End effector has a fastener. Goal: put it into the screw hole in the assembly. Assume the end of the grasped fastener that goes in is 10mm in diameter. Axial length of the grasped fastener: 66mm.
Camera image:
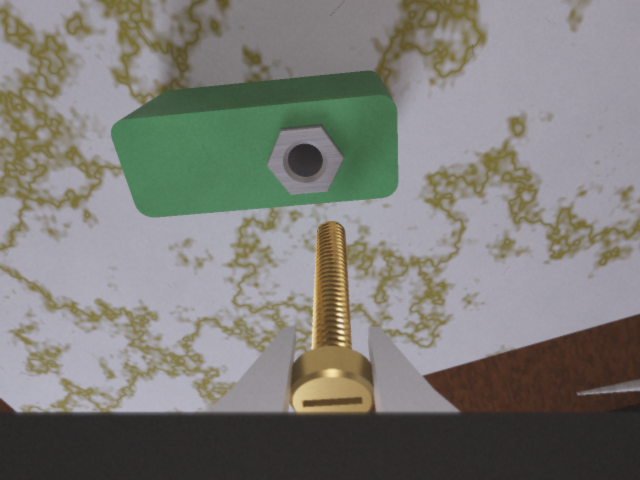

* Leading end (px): [331, 232]
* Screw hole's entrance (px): [305, 162]
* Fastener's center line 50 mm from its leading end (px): [331, 345]
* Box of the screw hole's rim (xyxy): [287, 144, 322, 178]
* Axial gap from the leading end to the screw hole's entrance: 7 mm
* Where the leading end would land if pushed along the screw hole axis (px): [331, 222]

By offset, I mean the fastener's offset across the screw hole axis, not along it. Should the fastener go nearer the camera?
Yes

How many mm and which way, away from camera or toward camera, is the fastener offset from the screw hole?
22 mm away from the camera.

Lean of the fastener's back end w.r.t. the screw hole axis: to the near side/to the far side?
Far side

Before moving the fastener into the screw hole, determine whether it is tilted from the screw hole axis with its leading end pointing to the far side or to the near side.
Near side
